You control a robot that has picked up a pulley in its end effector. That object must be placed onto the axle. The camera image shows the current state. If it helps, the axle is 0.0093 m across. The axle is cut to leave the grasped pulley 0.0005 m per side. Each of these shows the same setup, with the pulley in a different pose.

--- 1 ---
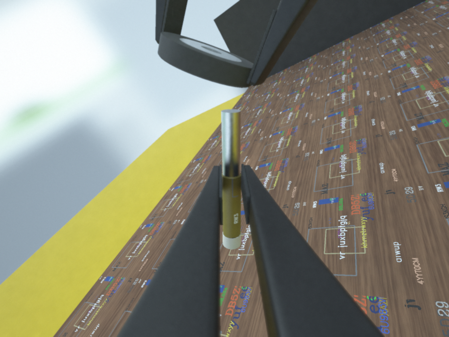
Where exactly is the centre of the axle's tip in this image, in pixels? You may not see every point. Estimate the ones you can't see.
[230, 110]
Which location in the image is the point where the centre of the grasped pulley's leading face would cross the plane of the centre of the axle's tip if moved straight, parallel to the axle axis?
[207, 107]

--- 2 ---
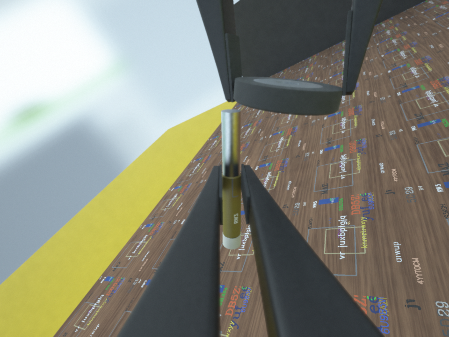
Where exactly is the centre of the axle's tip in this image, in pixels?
[230, 110]
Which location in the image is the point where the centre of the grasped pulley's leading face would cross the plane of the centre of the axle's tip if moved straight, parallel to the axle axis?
[283, 110]

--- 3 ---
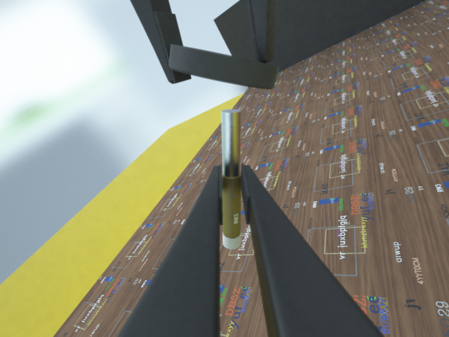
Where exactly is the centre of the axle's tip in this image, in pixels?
[230, 110]
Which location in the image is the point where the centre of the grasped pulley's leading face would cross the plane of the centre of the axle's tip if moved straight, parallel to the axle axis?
[222, 111]
